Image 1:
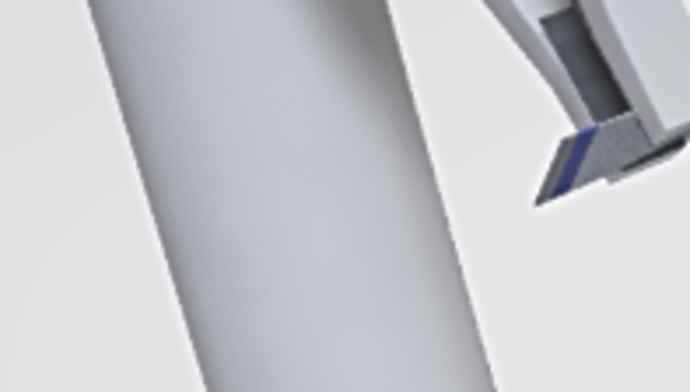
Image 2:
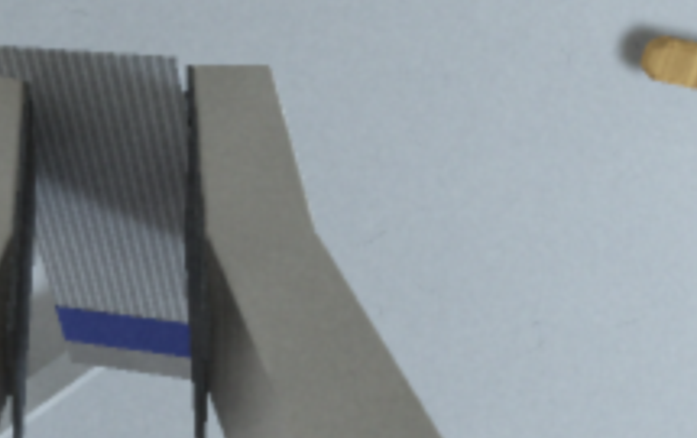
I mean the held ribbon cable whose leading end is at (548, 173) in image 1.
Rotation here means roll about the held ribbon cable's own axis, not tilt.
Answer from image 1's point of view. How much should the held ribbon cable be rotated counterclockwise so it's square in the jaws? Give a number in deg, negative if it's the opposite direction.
-19.0
